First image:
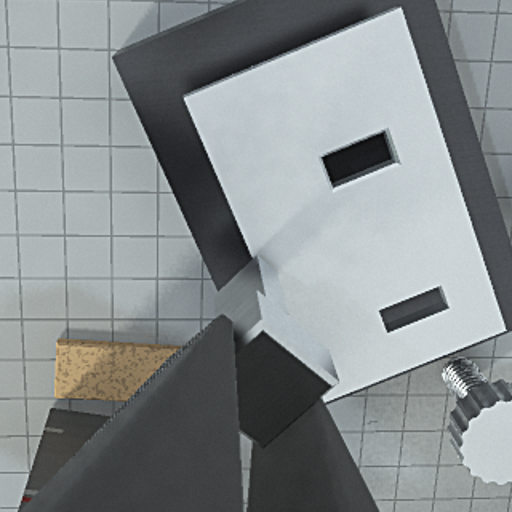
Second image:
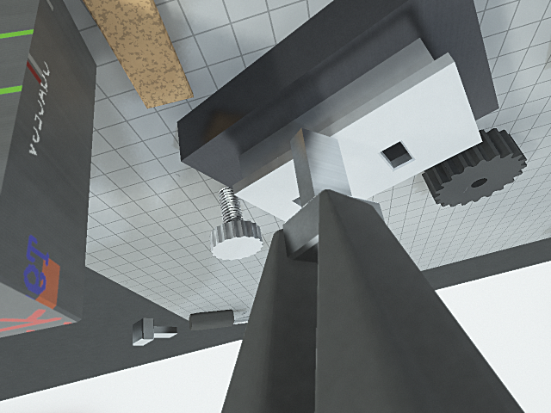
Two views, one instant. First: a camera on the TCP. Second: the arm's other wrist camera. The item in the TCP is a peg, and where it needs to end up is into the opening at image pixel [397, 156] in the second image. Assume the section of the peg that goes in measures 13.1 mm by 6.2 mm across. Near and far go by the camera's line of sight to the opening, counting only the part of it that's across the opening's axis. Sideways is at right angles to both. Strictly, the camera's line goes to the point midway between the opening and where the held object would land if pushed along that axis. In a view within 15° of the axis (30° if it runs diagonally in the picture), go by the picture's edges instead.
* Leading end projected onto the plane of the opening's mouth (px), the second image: (313, 138)
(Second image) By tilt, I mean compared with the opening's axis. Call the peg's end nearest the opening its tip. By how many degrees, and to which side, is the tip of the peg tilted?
5° to the right
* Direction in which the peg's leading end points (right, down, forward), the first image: [-0.07, -0.35, 0.93]
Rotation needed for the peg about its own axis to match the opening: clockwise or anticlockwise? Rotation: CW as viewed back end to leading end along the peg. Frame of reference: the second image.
Clockwise
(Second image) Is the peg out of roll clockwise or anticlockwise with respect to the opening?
Anticlockwise
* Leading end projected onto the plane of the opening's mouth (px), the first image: (245, 282)
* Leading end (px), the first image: (245, 284)
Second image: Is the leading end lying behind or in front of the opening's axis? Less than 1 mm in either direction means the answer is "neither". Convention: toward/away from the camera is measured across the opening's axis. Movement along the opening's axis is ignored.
In front
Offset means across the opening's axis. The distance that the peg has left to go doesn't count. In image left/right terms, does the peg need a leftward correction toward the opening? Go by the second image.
No
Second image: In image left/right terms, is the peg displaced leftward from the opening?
Yes
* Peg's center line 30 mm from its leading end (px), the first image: (259, 369)
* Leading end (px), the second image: (313, 140)
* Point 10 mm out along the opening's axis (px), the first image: (372, 173)
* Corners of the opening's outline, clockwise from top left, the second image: (380, 153), (400, 142), (413, 160), (394, 169)
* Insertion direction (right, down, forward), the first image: [-0.07, -0.27, 0.96]
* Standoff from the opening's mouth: 1 mm
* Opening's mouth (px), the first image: (359, 160)
